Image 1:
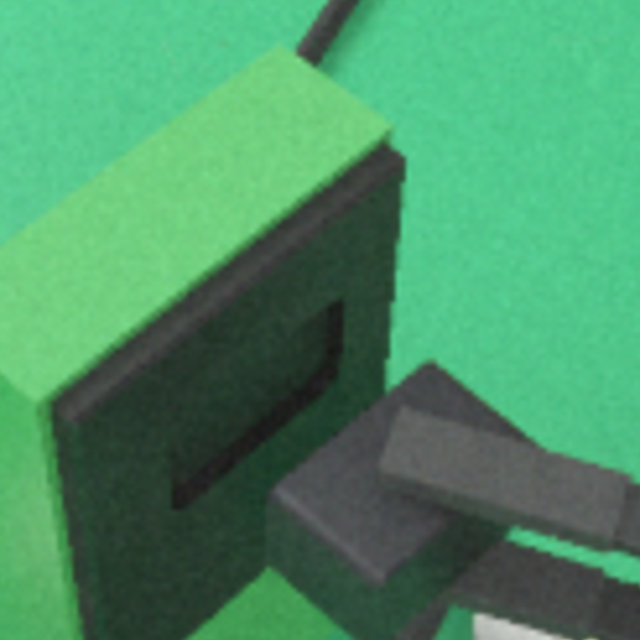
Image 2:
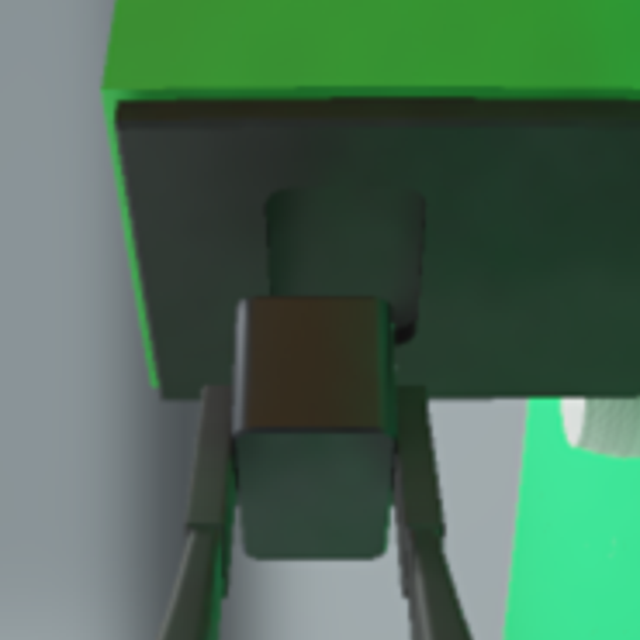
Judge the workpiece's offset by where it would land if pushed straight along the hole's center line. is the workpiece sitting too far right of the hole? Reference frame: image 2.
no

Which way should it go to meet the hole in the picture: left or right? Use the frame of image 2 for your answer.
Right
